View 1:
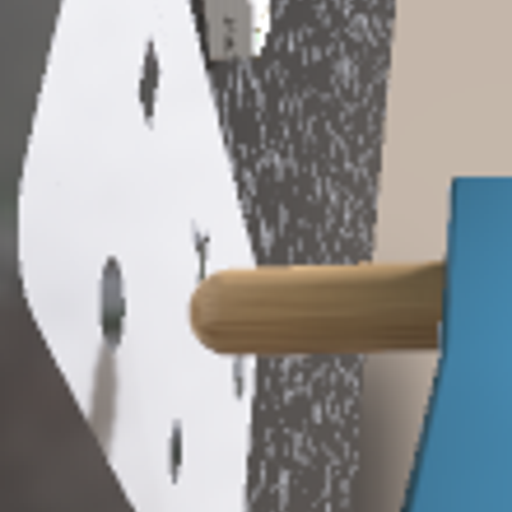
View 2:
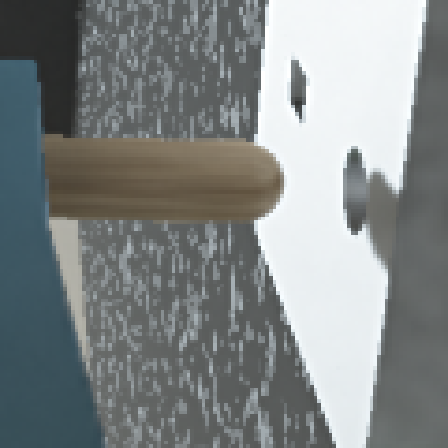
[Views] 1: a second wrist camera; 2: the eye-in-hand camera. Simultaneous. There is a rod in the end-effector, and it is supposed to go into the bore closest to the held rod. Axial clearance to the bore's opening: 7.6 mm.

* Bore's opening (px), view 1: [112, 304]
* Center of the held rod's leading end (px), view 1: [189, 314]
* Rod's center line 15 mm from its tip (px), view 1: [341, 309]
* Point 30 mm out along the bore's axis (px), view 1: [417, 300]
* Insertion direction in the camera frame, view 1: [-1.00, 0.02, -0.01]
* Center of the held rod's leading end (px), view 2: [283, 182]
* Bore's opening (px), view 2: [354, 191]
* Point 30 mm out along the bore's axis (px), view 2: [67, 189]
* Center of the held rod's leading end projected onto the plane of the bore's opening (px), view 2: [356, 183]
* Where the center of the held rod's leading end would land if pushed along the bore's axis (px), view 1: [114, 314]

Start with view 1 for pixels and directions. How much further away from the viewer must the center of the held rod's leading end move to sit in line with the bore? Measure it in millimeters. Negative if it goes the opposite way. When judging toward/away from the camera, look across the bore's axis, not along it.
-1

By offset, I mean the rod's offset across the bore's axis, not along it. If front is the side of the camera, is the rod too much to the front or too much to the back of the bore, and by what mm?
Too much to the back, 1 mm.

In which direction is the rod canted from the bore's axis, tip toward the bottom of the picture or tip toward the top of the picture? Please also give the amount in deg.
Down, 1°
